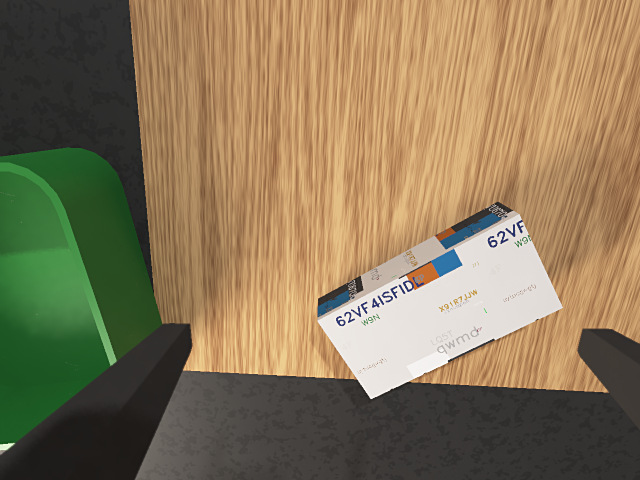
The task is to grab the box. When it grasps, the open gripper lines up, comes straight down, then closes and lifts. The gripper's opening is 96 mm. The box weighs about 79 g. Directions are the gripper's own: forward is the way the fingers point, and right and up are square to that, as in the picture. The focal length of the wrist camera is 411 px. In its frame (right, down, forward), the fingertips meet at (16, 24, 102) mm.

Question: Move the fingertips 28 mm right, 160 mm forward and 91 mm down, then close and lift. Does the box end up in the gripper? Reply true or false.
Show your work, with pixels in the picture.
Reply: Open fingertips: (315, 323) and (455, 325)
Their height above the table: 17 mm
Way in: a finger hits the box at (462, 332).
Answer: false

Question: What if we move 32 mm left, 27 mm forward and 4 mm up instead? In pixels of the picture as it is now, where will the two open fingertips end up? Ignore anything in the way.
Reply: (114, 274) and (426, 277)

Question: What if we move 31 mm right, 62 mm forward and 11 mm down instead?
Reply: (318, 274) and (560, 277)
